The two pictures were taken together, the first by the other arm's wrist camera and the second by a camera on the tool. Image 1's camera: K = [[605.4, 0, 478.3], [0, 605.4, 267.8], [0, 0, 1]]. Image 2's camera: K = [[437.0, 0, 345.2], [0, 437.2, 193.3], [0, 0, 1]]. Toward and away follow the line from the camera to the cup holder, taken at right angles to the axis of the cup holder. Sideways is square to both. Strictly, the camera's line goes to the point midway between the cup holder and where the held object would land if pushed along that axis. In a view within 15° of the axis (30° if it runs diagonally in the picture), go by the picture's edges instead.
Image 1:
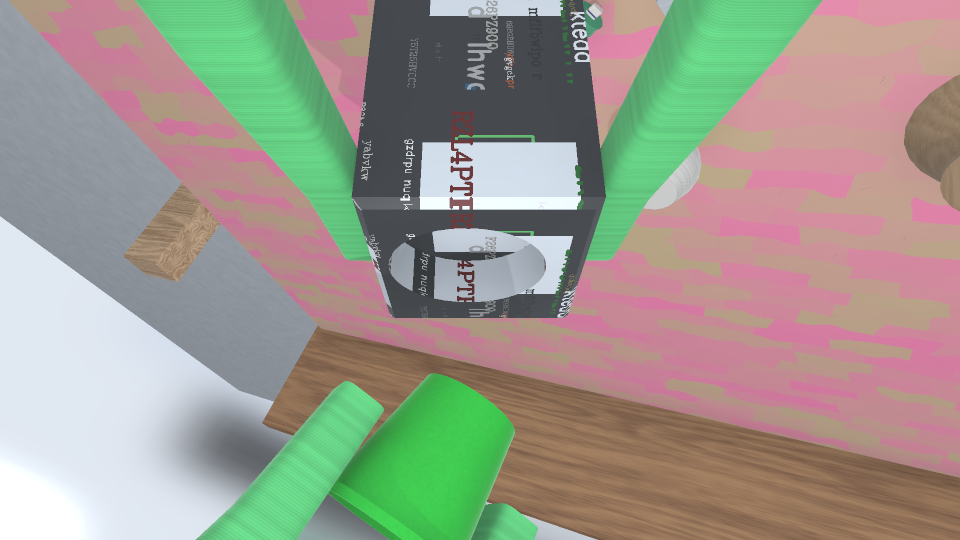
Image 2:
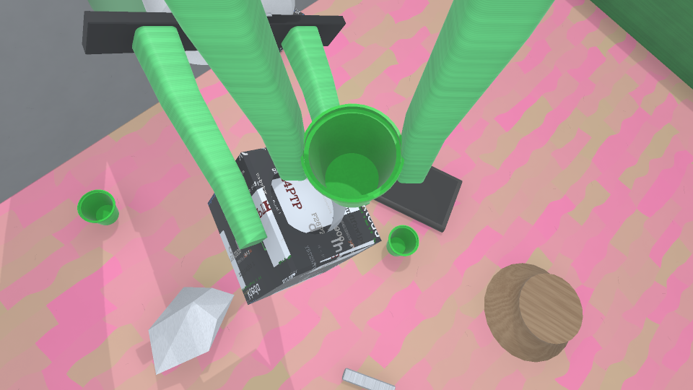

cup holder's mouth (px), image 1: x=467, y=269
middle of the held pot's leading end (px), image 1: x=470, y=405
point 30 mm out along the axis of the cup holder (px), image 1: x=466, y=395
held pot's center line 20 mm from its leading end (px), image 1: x=418, y=485
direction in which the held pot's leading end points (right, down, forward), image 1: [0.53, -0.73, 0.44]
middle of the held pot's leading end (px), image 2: x=351, y=179
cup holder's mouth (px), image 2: x=310, y=195
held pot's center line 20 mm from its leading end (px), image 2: x=352, y=162
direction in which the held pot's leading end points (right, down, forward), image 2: [0.01, 0.26, 0.97]
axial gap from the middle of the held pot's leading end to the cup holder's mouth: 0.0304 m
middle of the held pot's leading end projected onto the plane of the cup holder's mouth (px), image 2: x=317, y=207
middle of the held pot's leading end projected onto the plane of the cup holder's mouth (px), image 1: x=470, y=282

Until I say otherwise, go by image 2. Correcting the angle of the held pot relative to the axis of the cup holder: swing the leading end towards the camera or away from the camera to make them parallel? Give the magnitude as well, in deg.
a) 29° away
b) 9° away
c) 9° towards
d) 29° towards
d
